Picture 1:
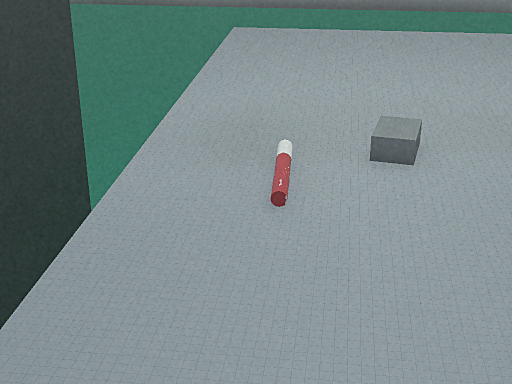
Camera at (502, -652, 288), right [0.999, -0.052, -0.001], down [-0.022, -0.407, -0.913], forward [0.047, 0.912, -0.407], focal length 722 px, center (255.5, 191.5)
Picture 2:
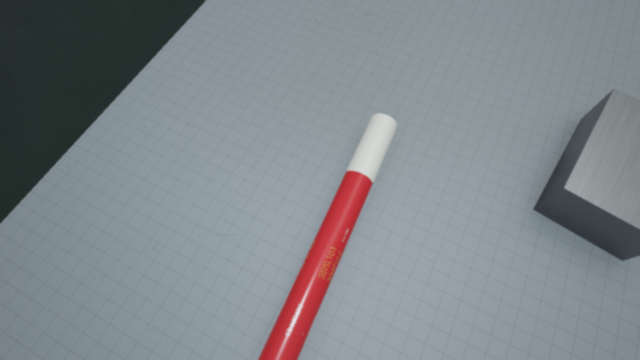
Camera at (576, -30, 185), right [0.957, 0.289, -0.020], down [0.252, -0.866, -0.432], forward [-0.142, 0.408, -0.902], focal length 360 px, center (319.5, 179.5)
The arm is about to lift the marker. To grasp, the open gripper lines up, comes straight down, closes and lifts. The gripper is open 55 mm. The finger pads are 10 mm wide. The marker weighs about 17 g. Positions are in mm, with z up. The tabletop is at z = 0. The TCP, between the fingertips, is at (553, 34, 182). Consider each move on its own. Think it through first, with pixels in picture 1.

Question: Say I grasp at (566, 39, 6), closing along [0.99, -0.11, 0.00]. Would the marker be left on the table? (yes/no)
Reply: Open fingertips: (256, 166) and (309, 168)
Their height above the table: 6 mm
Way in: clear.
The fingers overlap it by 10 mm from their tips.
Width at the pads: 15 mm
Once gripped, the pads press on it head-on.
Weight: about 17 g
Center of mass: (282, 170), 12 mm horizontally from the middle of where it's gripped
The pads can hold that.
Answer: no

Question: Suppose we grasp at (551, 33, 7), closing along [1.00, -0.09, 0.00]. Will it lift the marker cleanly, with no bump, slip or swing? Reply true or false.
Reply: Open fingertips: (242, 169) and (295, 169)
Their height above the table: 7 mm
Way in: clear.
The fingers overlap it by 9 mm from their tips.
Width at the pads: 16 mm
Once gripped, the pads press on it head-on.
Weight: about 17 g
Center of mass: (282, 170), 5 mm horizontally from the middle of where it's gripped
The pads can hold that.
Answer: true
